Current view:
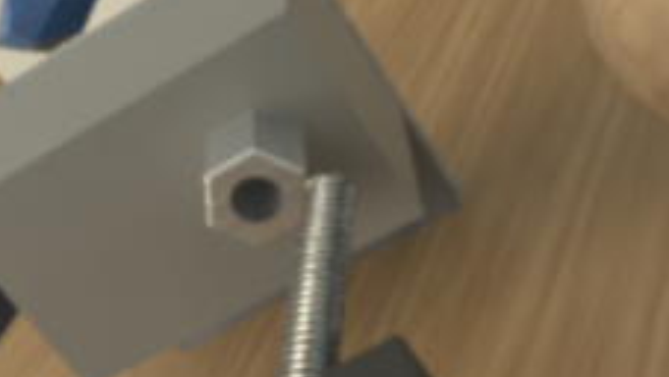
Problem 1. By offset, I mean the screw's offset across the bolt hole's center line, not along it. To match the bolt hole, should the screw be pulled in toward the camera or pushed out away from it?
Pushed out
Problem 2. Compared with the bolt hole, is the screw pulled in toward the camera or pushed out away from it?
Pulled in
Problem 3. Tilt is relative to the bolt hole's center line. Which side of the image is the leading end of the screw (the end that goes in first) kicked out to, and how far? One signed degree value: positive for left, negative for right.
-7.4°
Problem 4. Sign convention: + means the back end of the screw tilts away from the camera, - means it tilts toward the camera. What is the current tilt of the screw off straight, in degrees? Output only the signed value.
+8.2
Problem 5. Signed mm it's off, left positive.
-8.4 mm
